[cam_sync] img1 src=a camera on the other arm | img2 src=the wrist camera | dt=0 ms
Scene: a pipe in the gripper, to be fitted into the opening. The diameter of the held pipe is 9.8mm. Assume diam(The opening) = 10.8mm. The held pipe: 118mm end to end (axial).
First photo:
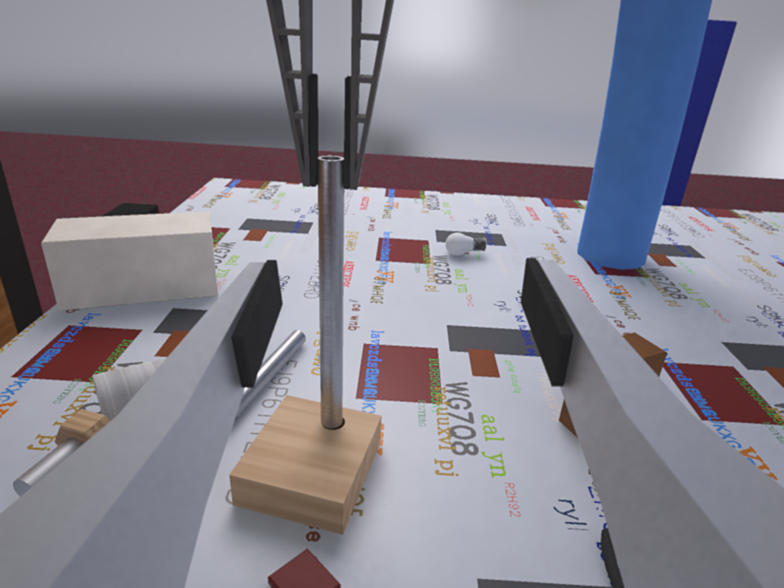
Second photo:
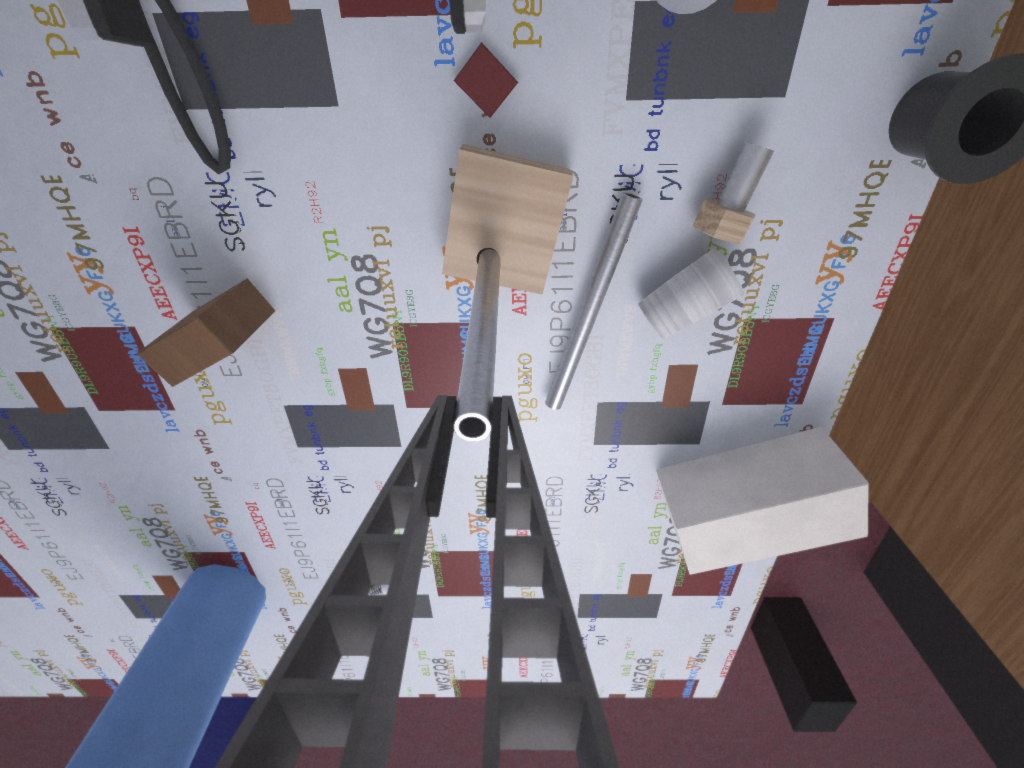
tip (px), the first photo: (331, 421)
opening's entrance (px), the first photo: (333, 421)
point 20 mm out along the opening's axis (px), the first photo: (333, 386)
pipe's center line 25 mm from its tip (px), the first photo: (331, 374)
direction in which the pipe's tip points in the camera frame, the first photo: [-0.05, 0.90, 0.42]
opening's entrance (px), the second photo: (488, 259)
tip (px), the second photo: (489, 260)
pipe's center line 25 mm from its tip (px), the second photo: (487, 282)
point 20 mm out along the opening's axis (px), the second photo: (485, 275)
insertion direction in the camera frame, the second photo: [0.01, -0.54, 0.84]
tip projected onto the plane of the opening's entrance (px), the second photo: (489, 259)
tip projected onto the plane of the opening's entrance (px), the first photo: (331, 421)
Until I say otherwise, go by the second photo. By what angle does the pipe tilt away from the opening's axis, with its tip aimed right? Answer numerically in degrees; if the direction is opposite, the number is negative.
-1
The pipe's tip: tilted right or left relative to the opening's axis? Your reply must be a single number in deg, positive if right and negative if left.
-1
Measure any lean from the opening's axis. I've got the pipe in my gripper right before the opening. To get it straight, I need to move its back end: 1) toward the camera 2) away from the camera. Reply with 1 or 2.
1
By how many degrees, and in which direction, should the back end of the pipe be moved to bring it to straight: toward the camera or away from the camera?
2°, toward the camera
